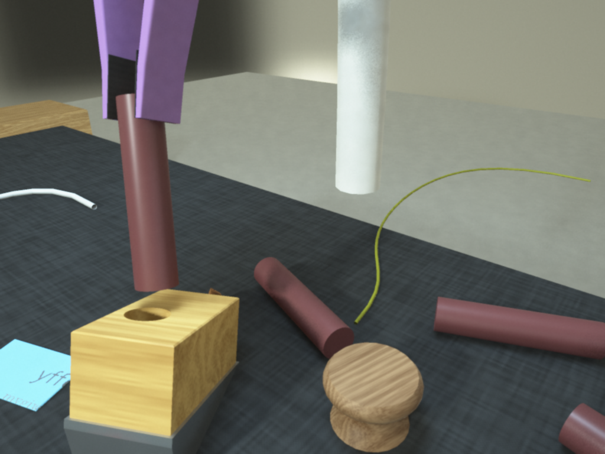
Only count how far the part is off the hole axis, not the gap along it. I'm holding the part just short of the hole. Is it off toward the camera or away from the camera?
It's off away from the camera.
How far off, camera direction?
11 mm too far from the camera.
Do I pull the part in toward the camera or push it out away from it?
Pull it in toward the camera, 11 mm.
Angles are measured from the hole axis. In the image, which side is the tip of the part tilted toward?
Right
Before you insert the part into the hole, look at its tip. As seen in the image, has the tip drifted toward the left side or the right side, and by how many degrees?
The right side, 7 degrees
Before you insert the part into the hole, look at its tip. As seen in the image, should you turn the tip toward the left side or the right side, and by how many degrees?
The left side, 7 degrees
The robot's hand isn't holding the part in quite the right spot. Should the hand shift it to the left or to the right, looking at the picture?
It should shift it to the left.
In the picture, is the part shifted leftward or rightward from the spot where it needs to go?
It's shifted rightward.
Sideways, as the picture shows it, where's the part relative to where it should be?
Too far right
